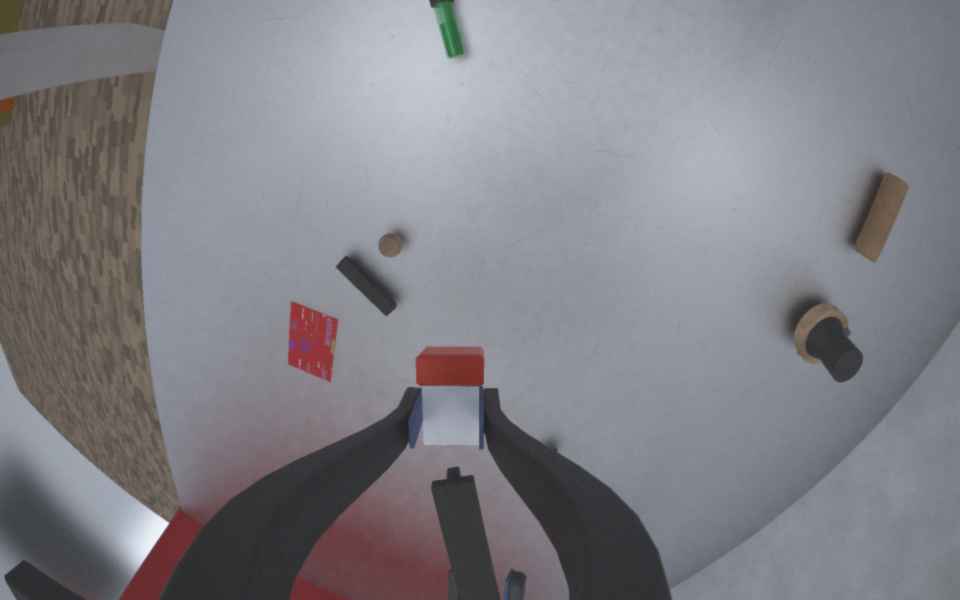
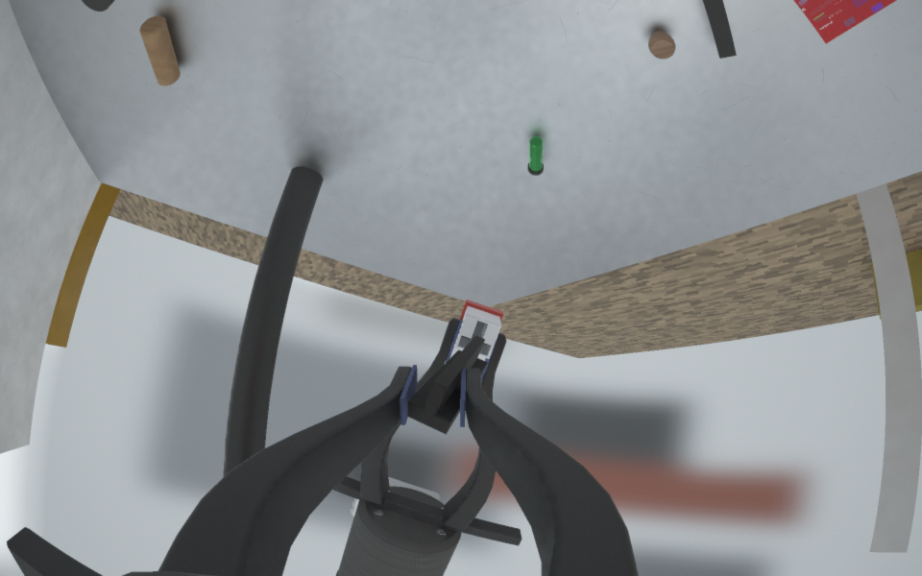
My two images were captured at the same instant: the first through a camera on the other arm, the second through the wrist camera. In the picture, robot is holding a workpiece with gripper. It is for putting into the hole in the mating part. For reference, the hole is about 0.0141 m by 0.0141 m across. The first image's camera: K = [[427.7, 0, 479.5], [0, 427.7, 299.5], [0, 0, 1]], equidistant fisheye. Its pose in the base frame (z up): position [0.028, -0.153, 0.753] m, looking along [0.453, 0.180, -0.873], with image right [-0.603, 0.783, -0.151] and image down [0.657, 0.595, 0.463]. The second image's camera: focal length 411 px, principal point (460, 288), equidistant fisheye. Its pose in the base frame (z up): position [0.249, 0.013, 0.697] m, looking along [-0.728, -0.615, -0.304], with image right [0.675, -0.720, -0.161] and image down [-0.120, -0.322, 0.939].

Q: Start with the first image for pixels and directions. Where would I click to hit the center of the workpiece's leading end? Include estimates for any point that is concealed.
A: (452, 474)

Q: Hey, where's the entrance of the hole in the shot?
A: (452, 436)

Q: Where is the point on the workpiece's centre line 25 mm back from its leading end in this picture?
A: (467, 538)

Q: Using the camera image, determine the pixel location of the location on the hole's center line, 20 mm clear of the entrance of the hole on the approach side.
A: (453, 491)

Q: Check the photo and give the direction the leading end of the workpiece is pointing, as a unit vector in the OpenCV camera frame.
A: [-0.18, -0.98, -0.02]

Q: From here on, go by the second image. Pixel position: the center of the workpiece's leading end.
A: (475, 351)

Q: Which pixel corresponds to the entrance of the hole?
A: (477, 336)

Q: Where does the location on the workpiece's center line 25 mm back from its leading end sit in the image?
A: (462, 367)

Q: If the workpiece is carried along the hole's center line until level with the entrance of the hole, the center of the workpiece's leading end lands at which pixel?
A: (475, 343)

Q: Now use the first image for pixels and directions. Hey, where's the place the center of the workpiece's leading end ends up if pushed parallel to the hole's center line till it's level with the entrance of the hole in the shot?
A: (451, 439)

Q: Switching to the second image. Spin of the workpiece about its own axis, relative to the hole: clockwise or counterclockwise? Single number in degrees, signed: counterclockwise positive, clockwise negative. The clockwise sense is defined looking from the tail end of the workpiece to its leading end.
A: -2

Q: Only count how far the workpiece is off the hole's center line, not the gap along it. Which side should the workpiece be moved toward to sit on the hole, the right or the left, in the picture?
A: right

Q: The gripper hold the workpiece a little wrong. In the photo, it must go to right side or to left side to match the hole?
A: Right side

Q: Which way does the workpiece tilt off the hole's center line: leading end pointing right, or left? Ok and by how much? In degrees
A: Right, 10°

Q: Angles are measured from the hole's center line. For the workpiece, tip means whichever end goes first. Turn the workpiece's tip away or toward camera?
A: toward

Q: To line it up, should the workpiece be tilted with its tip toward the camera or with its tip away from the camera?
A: Tilt it 3° with its tip toward the camera.

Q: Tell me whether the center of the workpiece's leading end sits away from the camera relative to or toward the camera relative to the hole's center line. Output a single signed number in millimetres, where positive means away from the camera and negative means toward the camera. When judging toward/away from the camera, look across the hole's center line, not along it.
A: 3.1

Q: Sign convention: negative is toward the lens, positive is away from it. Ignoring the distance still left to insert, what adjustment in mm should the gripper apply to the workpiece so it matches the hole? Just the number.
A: -3.1

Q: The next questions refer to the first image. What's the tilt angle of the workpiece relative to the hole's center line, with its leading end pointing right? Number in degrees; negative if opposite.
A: -10

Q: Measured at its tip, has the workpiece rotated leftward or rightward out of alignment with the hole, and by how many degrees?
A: Leftward, 10°
